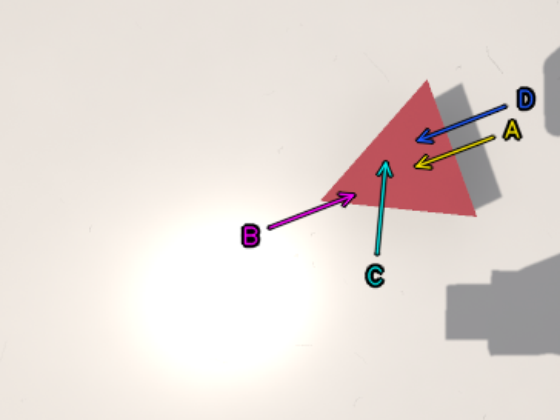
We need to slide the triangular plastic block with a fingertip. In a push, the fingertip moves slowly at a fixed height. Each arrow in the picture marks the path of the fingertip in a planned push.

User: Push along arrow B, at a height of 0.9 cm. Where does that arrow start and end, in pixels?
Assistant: From (269, 227) to (353, 195)

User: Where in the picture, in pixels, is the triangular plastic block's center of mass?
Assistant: (407, 171)

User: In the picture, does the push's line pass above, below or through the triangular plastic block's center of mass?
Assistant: Through it

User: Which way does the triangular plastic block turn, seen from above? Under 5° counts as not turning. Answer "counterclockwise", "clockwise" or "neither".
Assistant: neither
